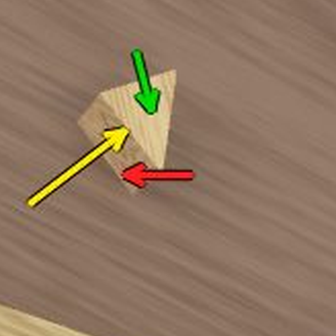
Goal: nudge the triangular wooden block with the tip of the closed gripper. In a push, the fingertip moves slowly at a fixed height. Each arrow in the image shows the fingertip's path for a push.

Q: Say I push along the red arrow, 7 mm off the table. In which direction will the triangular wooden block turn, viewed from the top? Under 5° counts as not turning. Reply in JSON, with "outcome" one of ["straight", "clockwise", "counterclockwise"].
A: {"outcome": "clockwise"}
